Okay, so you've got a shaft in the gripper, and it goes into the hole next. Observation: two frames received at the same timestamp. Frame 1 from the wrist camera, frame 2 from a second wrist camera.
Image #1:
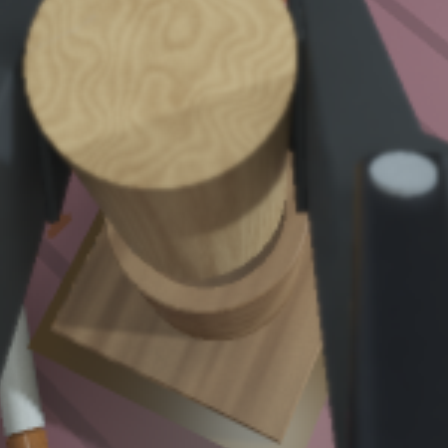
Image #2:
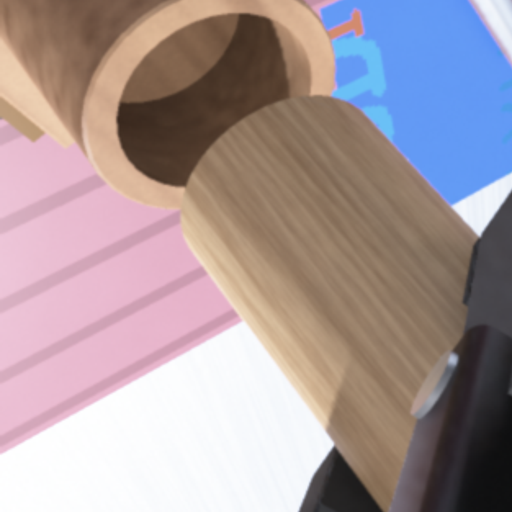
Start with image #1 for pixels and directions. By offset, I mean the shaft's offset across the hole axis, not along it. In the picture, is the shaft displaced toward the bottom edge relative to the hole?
Yes
